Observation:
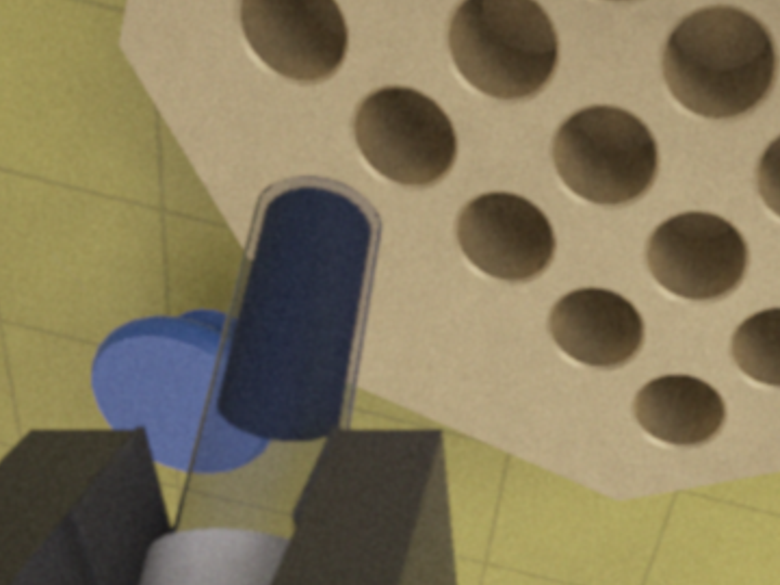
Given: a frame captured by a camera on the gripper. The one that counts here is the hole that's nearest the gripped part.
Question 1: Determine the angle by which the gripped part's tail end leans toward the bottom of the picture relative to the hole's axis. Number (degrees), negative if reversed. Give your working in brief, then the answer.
Tip at [320, 213]
30 mm back along its center line: [277, 422]
If it were straight, that would be at [213, 345]
The difference has a component of 91.8 px toward the bottom of the picture
At about 7.91 px/mm, that's 91.8 / 7.91 = 11.6 mm
Its tail end leans asin(11.6 / 30) = 23° that way, so its tip points toward the top of the picture
So: 23
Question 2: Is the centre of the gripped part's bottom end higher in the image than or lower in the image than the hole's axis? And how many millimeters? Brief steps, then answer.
Tip at [320, 213], hole at [403, 139]
Gap along the axis ≈ 34.1 mm
Pushed straight in, it lands at [400, 116]
Its miss has a component of 23.6 px toward the top of the picture
Scale that way ≈ 6.2 px/mm
Offset = 23.6 / 6.2 = 3.8 mm
So: Higher, 3.8 mm
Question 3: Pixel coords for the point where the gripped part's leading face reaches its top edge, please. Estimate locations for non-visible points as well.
[306, 175]
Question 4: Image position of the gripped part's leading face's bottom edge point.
[334, 248]
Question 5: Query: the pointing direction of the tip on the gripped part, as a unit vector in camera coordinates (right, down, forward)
[0.00, -0.84, 0.54]
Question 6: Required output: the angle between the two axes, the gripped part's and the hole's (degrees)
24°
